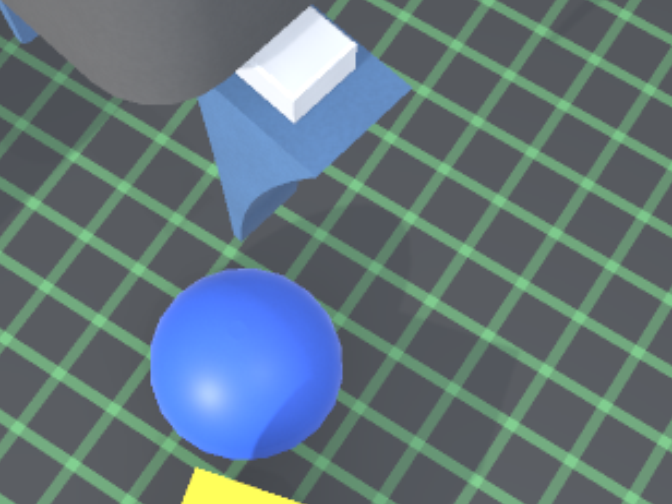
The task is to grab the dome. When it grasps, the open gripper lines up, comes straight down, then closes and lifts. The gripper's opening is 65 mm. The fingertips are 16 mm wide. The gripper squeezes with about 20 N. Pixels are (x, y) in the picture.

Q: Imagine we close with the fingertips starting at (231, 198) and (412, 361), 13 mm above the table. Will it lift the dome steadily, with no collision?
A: No
